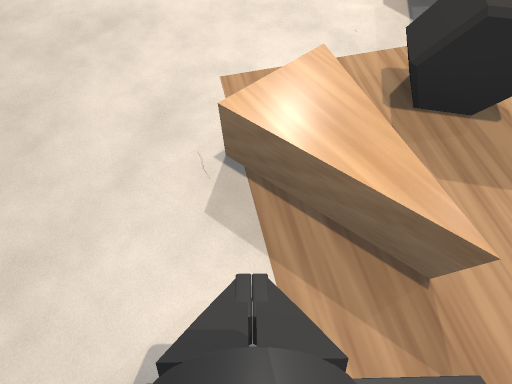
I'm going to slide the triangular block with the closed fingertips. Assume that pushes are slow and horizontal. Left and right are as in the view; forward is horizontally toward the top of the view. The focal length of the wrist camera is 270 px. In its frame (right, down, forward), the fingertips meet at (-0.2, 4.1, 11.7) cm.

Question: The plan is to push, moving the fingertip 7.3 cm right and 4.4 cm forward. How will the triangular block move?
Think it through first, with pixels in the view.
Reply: The push goes from (251, 286) to (395, 196).
In the view, it goes mostly right.
The center of mass is at (322, 147). Projected to the push's height, it's at (318, 156).
The push's line passes below the center of mass.
Pushing right, below the center of mass, turns it counterclockwise.
Answer: It slides, and turns counterclockwise by about 25° (seen from above).
